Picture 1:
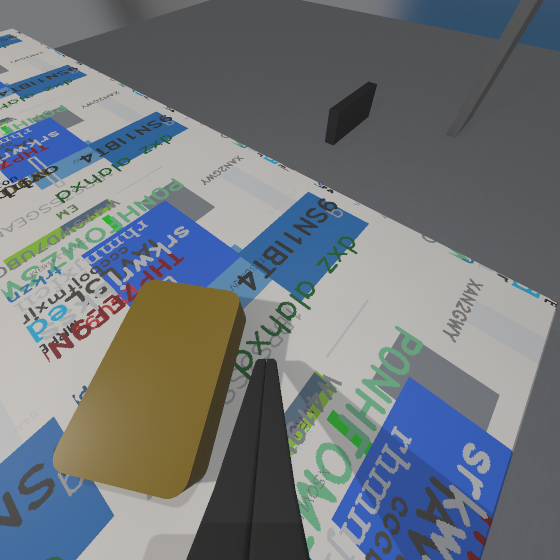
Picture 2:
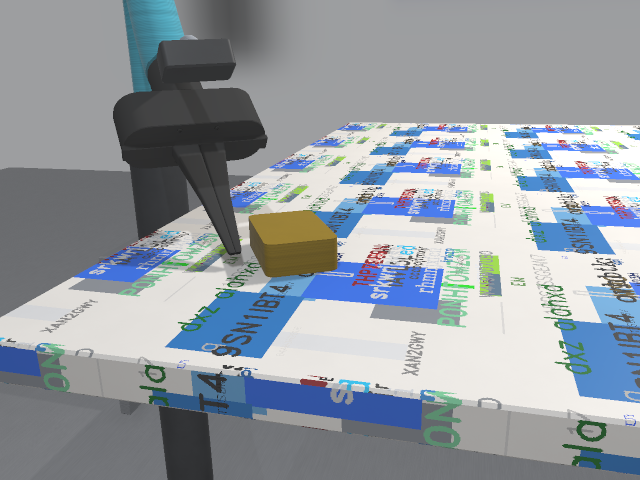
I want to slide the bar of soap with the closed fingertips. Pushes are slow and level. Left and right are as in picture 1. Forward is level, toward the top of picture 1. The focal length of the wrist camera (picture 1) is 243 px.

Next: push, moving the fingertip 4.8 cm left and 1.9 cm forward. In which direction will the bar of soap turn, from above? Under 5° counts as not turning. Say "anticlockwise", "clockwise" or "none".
anticlockwise

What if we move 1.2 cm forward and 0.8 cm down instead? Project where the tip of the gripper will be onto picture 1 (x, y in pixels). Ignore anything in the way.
(267, 343)
